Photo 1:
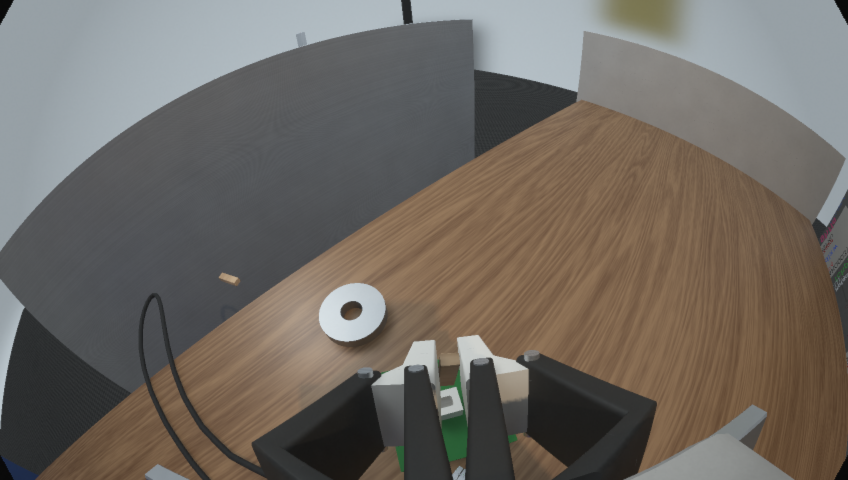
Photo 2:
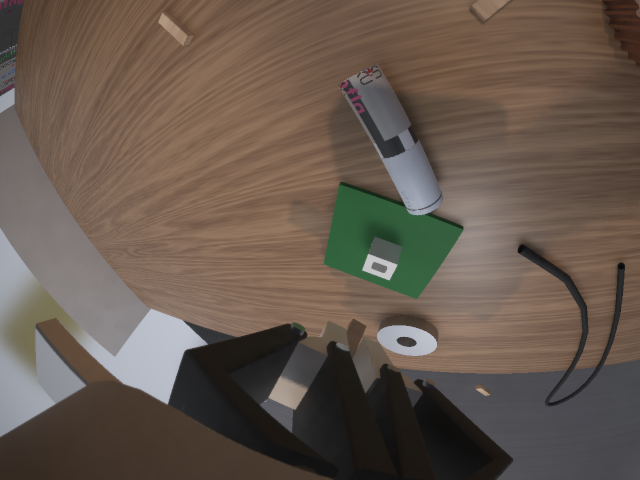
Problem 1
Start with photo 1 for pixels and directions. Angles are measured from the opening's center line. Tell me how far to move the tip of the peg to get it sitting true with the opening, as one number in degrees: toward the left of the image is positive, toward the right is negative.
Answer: -4°
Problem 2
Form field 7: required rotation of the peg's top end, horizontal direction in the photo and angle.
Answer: Left, 4°
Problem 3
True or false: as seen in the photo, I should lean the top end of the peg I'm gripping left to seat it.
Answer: True
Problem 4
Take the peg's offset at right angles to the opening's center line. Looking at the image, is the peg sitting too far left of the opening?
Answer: No
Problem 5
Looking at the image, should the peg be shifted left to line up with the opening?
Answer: Yes
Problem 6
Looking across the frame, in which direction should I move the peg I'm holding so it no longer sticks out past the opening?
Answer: To the left.
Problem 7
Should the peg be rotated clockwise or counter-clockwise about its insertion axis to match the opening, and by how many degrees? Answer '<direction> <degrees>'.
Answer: counter-clockwise 10
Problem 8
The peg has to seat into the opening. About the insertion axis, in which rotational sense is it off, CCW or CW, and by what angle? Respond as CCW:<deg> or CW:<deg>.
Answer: CW:10
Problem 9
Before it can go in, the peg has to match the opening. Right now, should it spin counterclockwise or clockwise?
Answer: counterclockwise
